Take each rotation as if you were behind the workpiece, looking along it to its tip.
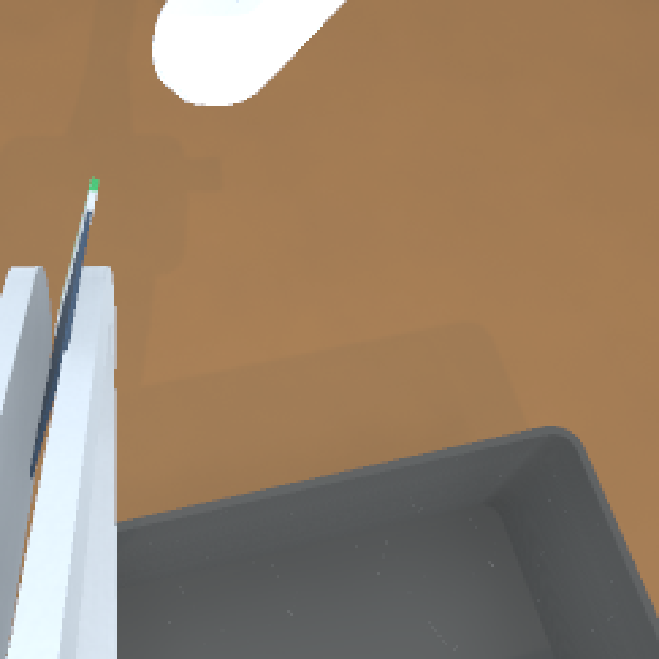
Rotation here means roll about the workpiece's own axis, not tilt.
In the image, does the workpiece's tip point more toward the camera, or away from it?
Away
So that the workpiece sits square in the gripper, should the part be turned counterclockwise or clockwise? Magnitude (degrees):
16 degrees counterclockwise
